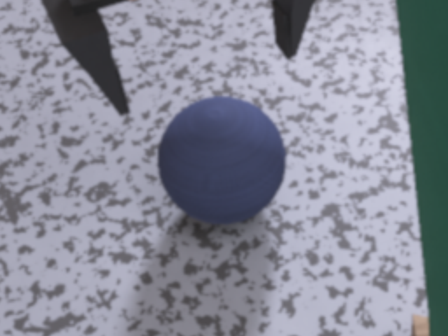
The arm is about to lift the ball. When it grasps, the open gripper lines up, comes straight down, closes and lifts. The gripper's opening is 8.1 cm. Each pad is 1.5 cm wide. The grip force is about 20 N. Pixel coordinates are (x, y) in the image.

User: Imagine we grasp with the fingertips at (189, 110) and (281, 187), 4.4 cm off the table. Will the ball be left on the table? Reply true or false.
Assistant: false
